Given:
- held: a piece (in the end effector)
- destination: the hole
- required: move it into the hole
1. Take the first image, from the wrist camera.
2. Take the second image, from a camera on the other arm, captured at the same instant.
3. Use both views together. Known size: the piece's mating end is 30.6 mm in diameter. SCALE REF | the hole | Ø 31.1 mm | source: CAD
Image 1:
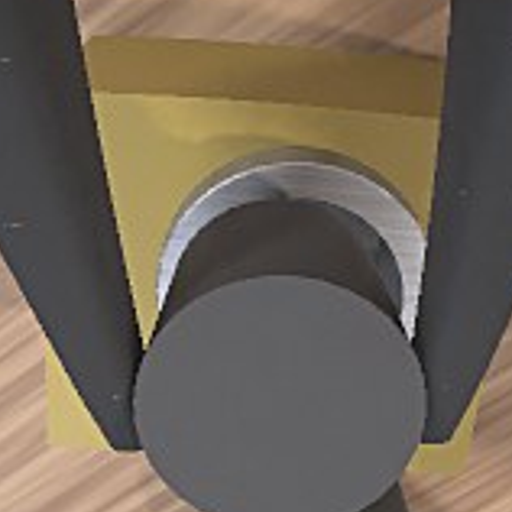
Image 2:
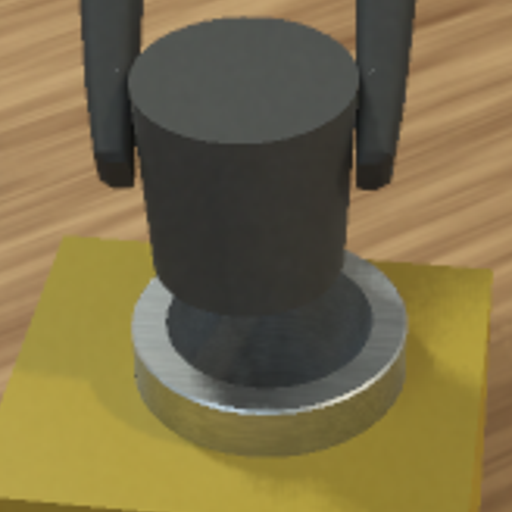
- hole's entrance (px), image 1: [297, 299]
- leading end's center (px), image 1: [276, 298]
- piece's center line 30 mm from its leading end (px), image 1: [280, 404]
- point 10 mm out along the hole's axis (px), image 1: [299, 327]
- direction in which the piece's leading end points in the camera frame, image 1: [0.05, -0.58, 0.82]
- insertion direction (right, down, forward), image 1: [0.05, -0.58, 0.82]
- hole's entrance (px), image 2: [269, 318]
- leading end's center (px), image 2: [248, 255]
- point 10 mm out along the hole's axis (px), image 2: [268, 266]
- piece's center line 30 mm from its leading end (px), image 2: [243, 87]
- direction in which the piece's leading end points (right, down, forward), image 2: [0.02, 0.82, 0.57]
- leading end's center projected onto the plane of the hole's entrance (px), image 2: [250, 301]
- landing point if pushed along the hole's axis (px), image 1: [275, 274]
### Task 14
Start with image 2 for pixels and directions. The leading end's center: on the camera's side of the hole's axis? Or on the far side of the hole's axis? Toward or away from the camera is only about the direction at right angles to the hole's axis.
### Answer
far side
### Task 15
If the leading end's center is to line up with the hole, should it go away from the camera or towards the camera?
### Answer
towards
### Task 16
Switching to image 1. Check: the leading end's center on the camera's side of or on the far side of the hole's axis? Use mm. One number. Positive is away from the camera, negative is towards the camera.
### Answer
-4.1
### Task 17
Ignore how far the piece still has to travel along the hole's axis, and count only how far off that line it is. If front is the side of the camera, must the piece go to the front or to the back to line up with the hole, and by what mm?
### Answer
To the back, 4.1 mm.
